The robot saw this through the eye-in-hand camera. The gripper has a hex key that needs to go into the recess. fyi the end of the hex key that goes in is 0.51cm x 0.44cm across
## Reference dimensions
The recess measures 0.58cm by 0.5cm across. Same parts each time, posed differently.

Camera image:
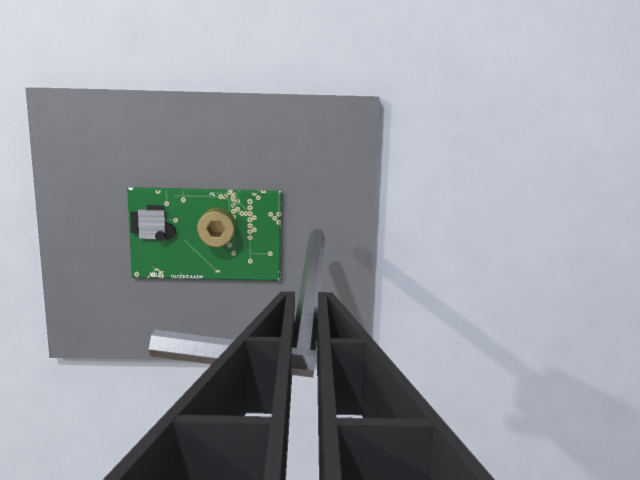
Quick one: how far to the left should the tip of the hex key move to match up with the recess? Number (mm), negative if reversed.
32.8

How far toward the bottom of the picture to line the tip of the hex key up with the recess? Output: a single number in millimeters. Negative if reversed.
-0.7
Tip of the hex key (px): (317, 235)
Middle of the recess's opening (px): (215, 229)
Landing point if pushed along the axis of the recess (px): (316, 231)
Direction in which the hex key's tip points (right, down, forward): [0.03, -0.30, 0.95]

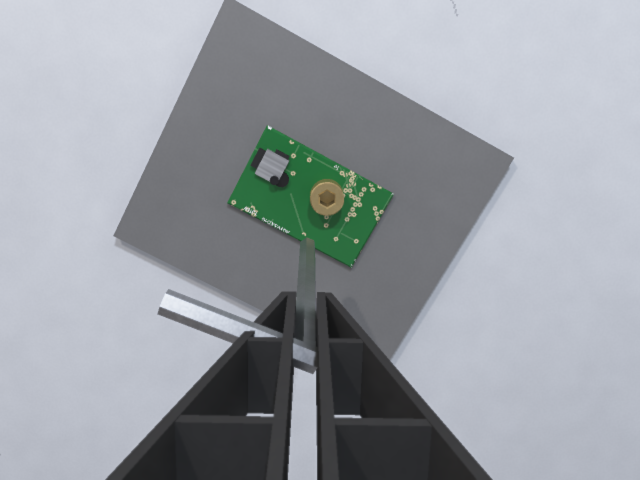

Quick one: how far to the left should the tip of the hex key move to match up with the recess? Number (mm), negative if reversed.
-6.3

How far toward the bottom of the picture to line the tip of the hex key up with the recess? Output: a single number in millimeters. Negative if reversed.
-10.7
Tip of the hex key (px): (307, 244)
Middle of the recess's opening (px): (327, 199)
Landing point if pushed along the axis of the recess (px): (308, 229)
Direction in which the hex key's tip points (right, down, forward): [-0.01, -0.25, 0.97]

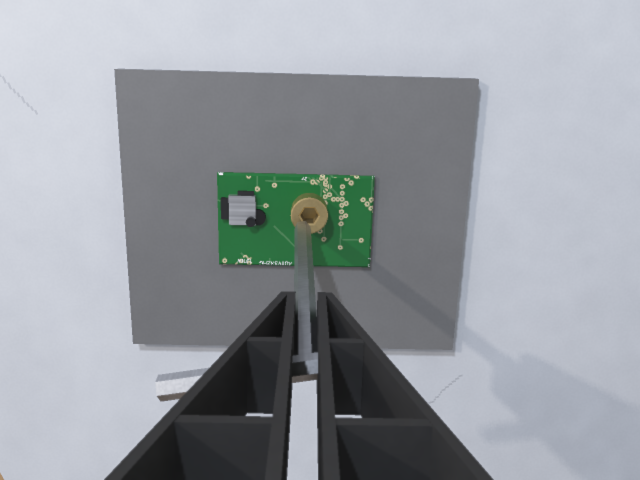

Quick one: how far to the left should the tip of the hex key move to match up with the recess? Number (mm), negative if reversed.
-2.0

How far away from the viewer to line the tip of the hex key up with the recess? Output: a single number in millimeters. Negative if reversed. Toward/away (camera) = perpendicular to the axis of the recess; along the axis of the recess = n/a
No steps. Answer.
-3.1
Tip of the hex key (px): (302, 227)
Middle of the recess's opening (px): (309, 216)
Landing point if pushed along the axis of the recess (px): (302, 225)
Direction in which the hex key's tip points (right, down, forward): [-0.04, -0.35, 0.94]

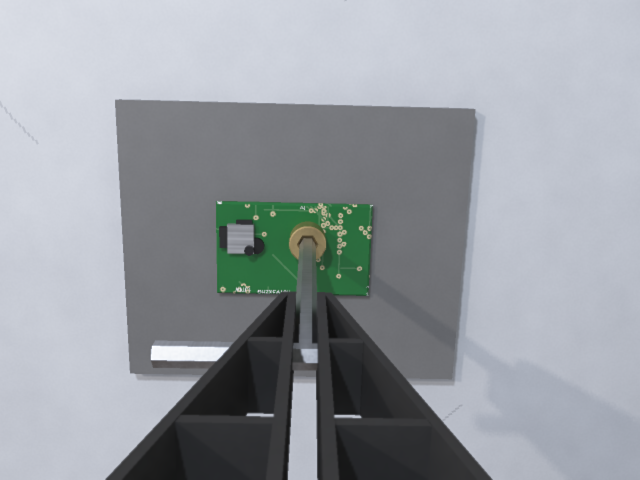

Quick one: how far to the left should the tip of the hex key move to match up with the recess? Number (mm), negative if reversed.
0.0

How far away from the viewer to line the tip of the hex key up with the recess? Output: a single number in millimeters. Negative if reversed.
0.0
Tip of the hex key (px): (307, 244)
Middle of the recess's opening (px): (307, 244)
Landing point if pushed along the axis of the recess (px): (307, 244)
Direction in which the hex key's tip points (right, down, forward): [-0.01, -0.25, 0.97]

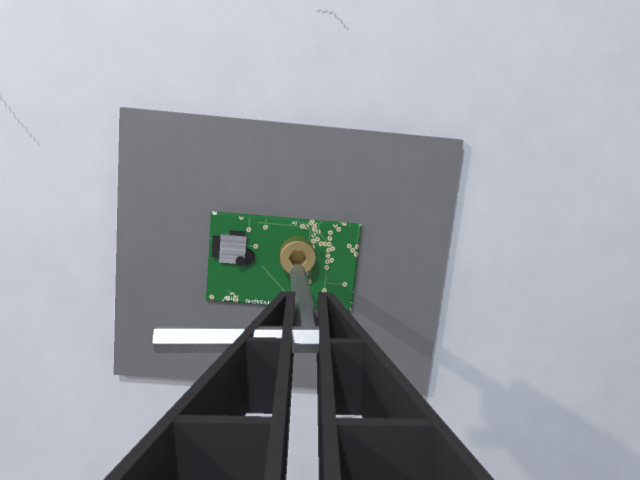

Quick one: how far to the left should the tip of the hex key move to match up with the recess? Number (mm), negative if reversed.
-0.1

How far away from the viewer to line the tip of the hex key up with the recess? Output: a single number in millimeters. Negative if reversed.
-2.1
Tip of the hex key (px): (297, 271)
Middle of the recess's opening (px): (297, 258)
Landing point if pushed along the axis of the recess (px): (297, 264)
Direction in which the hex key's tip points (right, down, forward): [-0.06, -0.11, 0.99]

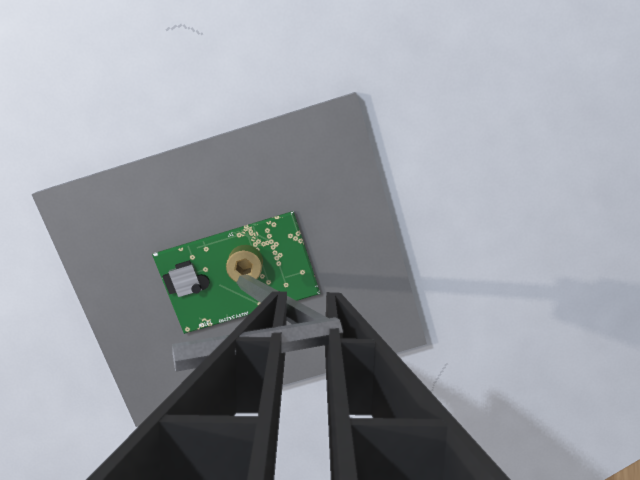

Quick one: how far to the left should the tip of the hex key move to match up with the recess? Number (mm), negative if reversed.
1.3

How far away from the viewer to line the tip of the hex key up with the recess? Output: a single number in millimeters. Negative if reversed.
-0.2
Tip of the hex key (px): (244, 281)
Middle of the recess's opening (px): (243, 267)
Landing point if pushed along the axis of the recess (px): (247, 269)
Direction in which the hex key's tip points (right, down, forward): [-0.31, -0.05, 0.95]

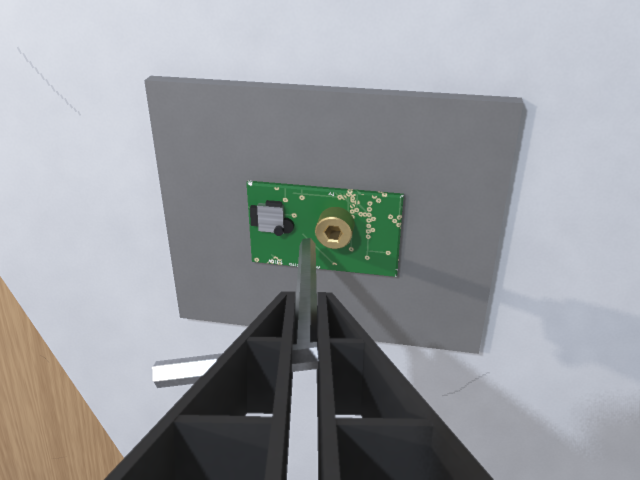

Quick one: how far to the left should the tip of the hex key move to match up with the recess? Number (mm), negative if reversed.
-6.5

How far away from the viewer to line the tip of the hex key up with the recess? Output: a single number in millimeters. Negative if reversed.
-4.7
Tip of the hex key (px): (307, 244)
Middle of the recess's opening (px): (333, 233)
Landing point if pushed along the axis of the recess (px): (309, 238)
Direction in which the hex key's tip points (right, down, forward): [-0.01, -0.25, 0.97]

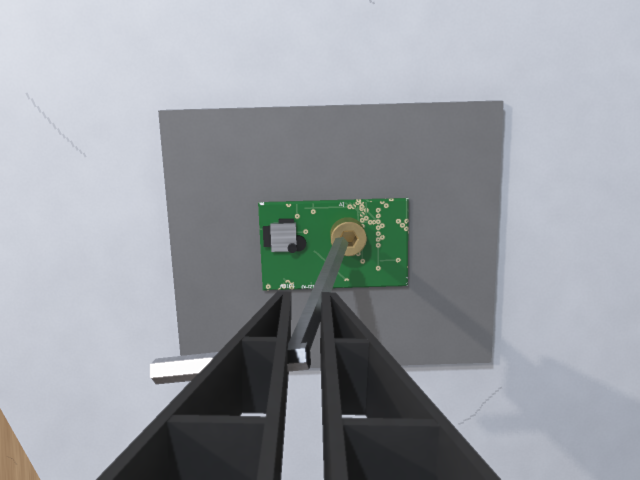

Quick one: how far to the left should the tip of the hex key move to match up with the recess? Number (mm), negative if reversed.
-3.1

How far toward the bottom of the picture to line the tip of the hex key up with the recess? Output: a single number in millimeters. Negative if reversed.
1.0
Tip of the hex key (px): (340, 243)
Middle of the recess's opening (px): (348, 239)
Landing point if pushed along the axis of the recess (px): (339, 236)
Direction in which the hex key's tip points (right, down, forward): [0.14, -0.26, 0.96]
